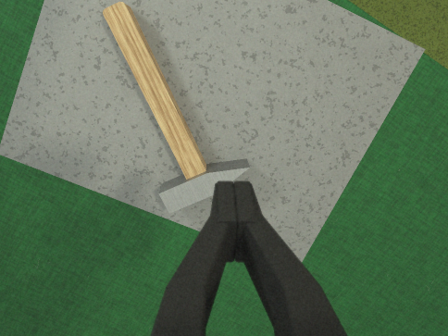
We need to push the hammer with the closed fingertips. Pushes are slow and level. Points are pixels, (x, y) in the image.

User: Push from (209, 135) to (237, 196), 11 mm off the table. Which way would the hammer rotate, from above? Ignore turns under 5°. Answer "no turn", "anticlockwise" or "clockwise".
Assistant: clockwise
